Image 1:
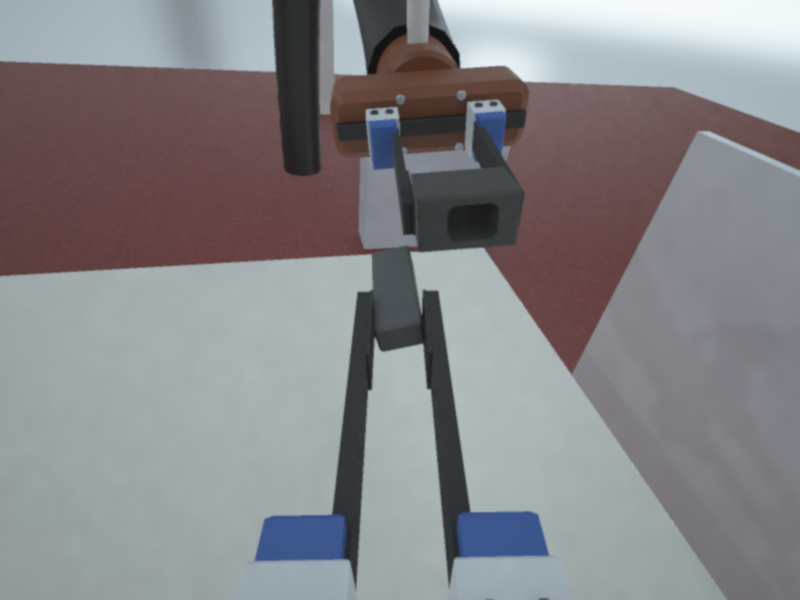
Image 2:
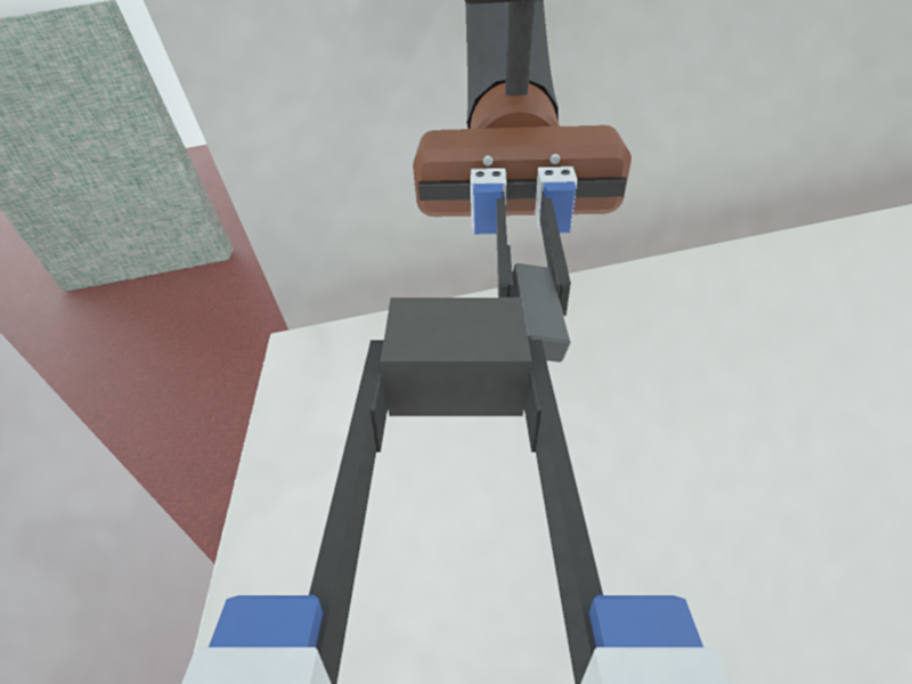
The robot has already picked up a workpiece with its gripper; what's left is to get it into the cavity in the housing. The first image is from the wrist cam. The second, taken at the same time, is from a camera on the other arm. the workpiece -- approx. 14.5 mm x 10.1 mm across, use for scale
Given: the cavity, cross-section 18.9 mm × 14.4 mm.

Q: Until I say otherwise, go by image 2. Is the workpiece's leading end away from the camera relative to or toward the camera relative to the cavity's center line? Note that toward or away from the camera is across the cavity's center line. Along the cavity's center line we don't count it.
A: away
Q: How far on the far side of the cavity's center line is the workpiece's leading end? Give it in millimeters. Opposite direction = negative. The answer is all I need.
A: 16.1
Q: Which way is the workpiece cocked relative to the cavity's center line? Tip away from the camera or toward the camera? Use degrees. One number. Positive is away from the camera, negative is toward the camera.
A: -2
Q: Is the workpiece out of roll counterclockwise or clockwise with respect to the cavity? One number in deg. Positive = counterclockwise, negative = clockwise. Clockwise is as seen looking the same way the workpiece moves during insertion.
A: 9
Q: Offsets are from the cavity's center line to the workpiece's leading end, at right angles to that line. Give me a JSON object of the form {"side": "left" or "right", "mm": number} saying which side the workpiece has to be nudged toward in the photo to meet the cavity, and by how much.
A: {"side": "left", "mm": 28.6}
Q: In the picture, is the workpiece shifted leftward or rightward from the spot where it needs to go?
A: It's shifted rightward.
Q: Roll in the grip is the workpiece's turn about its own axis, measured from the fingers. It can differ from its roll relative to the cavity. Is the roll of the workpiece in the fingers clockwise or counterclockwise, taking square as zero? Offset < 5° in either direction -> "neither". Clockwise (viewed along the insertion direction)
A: counterclockwise
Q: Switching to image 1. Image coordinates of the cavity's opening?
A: (473,223)
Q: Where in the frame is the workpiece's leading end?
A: (392,258)
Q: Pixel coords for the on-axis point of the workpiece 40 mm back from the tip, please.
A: (399,327)
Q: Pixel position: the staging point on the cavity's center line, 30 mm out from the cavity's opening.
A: (492,264)
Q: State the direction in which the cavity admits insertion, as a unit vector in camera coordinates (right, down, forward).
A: [-0.06, -0.57, 0.82]
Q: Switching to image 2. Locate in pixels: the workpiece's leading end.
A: (545,351)
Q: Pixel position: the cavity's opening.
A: (451,323)
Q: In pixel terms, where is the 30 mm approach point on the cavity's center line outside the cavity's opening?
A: (451,267)
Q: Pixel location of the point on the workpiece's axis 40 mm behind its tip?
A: (531,281)
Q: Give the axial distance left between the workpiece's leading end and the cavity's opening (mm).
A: 0.4 mm
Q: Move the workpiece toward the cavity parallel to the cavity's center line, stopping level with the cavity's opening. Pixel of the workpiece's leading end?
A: (546,351)
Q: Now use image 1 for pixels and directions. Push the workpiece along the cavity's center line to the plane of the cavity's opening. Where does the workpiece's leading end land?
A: (392,258)
